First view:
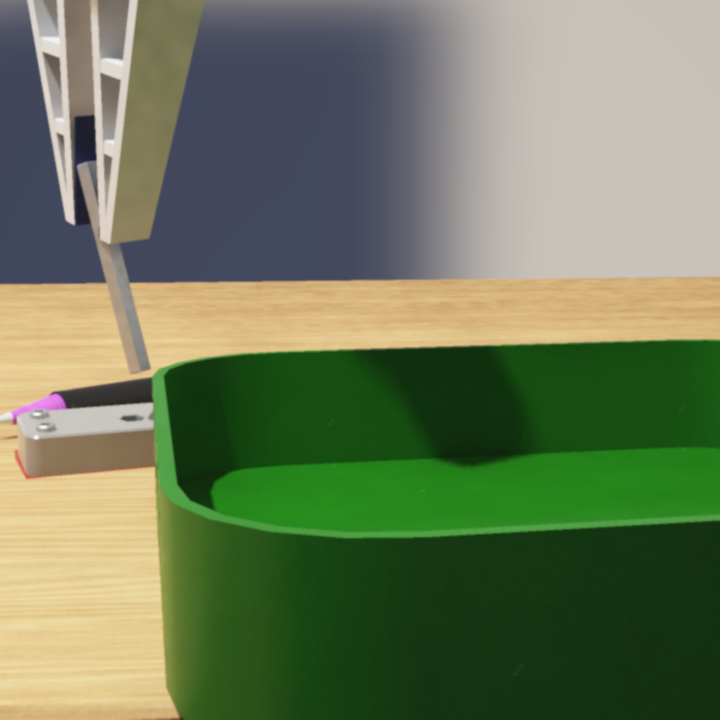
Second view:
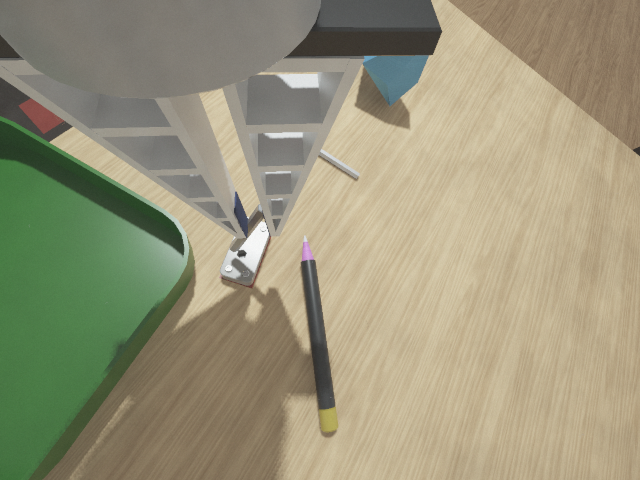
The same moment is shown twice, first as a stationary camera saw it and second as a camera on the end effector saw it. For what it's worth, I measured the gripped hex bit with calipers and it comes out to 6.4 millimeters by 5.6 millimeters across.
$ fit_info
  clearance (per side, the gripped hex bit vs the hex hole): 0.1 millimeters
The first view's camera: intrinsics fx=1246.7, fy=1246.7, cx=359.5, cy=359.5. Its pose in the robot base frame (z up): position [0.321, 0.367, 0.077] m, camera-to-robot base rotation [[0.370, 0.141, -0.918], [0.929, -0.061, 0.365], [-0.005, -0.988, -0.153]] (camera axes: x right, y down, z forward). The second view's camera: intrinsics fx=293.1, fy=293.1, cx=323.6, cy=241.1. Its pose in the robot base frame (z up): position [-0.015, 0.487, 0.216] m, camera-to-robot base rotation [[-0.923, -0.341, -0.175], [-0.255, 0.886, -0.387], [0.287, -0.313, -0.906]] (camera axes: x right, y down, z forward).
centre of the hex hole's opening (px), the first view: [132, 417]
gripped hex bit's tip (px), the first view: [140, 372]
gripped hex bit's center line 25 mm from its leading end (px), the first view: [116, 278]
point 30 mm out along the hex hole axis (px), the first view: [130, 306]
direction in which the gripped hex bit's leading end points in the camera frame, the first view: [0.24, 0.97, 0.02]
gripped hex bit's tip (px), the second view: [233, 248]
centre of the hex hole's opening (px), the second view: [241, 254]
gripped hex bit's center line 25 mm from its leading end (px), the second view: [245, 232]
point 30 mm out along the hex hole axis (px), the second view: [238, 238]
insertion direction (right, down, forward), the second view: [-0.20, 0.34, 0.92]
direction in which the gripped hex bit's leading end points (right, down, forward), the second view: [-0.51, 0.39, 0.77]
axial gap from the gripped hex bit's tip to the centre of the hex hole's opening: 13.3 mm
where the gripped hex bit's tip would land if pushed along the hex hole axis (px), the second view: [235, 254]
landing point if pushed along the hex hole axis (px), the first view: [141, 421]
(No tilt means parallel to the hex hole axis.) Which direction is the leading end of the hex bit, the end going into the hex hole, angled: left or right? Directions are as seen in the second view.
left
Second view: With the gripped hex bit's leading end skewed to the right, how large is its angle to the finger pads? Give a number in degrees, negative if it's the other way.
-28
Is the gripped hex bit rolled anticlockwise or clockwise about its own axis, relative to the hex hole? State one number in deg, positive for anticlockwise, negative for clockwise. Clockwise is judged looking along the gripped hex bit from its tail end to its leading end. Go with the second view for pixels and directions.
19
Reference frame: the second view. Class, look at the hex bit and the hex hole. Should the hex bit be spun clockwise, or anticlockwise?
clockwise
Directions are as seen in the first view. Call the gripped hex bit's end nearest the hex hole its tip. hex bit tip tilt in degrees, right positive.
13
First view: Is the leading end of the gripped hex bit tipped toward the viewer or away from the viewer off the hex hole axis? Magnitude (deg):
15° toward
